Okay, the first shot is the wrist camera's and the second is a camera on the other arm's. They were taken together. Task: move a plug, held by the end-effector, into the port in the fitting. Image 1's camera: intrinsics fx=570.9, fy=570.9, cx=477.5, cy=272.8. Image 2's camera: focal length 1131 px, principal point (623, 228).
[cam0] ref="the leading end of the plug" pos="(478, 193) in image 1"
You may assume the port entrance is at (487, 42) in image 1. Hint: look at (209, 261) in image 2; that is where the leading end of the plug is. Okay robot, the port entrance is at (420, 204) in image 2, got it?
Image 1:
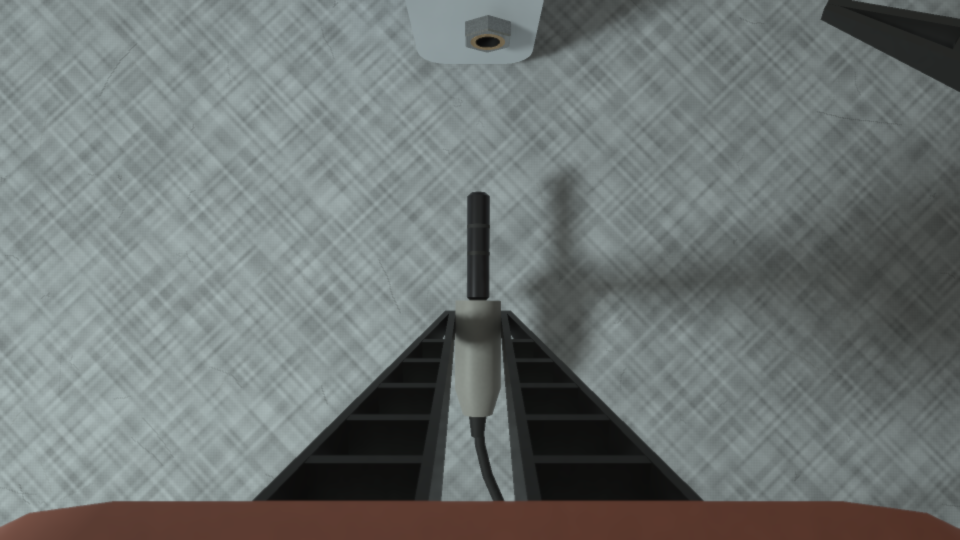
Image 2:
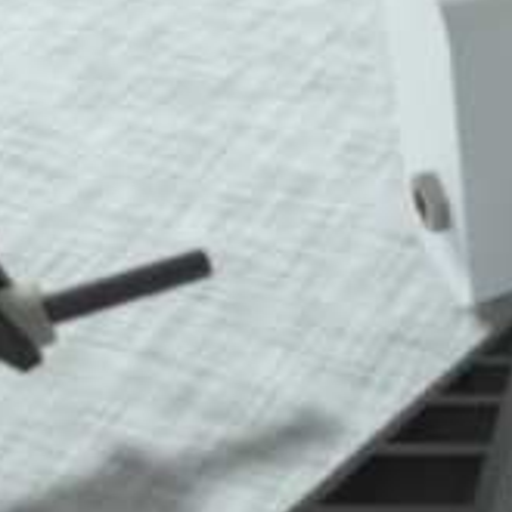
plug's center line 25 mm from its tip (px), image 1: (478, 282)
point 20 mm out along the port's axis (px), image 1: (487, 111)
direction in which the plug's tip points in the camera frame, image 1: [0.00, -1.00, 0.05]
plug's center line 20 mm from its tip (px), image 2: (102, 294)
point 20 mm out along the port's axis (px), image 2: (328, 233)
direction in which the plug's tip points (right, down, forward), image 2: [0.87, -0.30, 0.39]
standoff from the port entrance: 43.0 mm
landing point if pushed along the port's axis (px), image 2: (416, 198)
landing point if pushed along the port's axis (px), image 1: (478, 42)
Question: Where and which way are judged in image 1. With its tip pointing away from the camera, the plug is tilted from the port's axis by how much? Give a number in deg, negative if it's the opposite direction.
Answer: 0
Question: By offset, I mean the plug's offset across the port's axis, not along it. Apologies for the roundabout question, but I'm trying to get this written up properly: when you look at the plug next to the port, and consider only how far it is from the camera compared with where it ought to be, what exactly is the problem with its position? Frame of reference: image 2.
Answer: It's too far from the camera
